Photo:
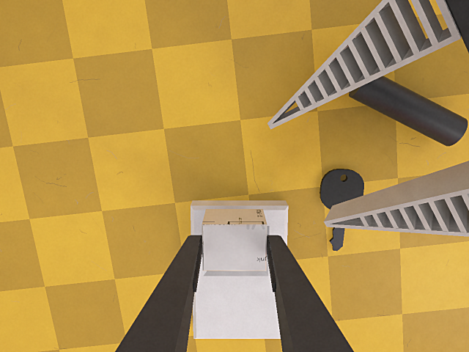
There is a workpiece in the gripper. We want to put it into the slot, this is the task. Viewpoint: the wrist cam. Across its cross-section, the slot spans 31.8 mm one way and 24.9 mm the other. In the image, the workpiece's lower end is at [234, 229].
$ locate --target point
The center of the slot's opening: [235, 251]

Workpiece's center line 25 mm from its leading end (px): [234, 247]
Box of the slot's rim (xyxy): [205, 229, 265, 272]
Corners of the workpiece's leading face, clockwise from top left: [207, 209], [261, 209], [261, 248], [207, 248]
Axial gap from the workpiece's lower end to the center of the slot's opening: 6.2 mm
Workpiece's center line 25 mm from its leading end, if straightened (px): [234, 247]
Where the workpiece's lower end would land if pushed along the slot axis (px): [234, 225]
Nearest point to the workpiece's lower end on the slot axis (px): [235, 255]
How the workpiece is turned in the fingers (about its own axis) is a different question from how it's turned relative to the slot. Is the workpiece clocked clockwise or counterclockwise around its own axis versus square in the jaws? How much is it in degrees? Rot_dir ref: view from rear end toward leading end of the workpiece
0 degrees
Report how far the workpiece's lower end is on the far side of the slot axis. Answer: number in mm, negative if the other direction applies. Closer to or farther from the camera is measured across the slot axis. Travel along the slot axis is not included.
-14.5
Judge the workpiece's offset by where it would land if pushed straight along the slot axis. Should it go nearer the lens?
No
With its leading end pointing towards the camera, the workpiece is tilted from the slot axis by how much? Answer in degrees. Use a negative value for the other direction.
0
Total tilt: 0 degrees
